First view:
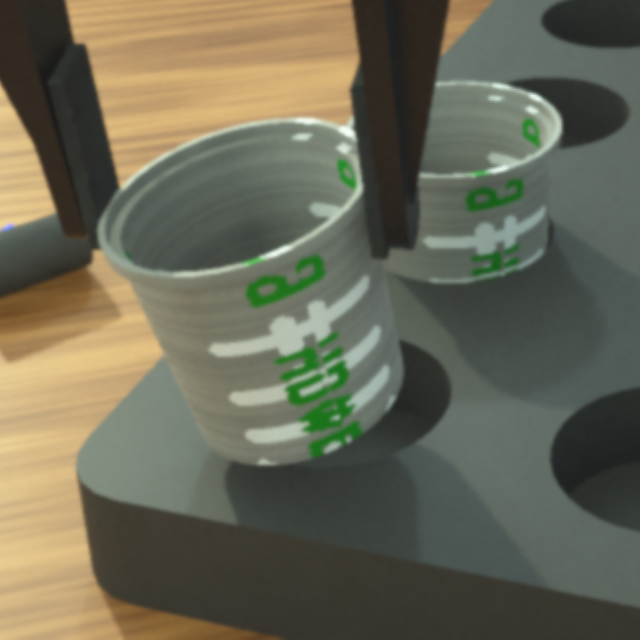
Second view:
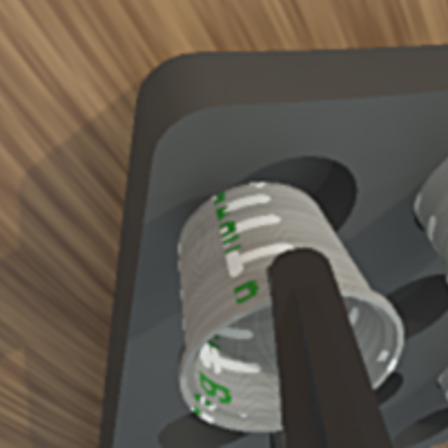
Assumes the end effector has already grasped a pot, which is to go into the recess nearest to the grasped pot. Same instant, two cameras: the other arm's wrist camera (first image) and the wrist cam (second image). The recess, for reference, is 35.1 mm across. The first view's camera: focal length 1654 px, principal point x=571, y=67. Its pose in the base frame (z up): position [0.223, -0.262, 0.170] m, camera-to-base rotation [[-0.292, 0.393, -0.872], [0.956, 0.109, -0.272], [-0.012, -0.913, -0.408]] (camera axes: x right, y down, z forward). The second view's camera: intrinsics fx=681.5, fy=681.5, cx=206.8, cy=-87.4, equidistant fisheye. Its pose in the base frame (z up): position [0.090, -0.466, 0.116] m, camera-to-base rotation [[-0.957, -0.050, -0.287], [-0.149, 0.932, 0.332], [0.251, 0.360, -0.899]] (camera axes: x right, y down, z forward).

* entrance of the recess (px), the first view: x=338, y=396
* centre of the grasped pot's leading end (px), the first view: x=301, y=392
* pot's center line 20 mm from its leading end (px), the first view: x=265, y=283
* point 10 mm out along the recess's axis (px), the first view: x=334, y=341
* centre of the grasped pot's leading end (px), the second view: x=252, y=242
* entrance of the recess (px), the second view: x=284, y=215
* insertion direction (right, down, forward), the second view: [-0.25, -0.36, 0.90]
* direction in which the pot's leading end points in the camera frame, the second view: [-0.15, -0.22, 0.96]
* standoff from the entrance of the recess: 7.5 mm
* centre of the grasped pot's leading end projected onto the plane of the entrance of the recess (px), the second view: x=242, y=217
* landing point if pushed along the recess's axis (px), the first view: x=305, y=433
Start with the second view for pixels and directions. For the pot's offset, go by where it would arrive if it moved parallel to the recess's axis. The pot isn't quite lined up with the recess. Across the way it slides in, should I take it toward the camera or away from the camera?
away
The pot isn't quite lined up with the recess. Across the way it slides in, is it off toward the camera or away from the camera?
toward
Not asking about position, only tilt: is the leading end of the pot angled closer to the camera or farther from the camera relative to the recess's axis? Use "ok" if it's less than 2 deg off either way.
farther
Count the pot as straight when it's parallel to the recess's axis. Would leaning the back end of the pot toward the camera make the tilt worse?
Yes
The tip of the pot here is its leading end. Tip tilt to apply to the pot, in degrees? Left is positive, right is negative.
+2.7°
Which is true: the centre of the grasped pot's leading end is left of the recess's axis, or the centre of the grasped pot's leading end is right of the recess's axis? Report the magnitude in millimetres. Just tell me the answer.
8.6 mm left
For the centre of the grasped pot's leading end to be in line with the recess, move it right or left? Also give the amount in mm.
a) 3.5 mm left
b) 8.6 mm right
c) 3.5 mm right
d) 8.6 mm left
b
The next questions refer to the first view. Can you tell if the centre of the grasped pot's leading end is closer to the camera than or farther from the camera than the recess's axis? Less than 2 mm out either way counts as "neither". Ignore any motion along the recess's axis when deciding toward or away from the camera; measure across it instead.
closer
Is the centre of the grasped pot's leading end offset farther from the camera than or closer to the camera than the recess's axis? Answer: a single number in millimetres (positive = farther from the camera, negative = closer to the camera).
-8.6
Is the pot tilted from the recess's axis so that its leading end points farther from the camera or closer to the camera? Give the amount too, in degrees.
2.6 deg farther
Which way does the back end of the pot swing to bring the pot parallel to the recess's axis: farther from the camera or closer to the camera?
farther
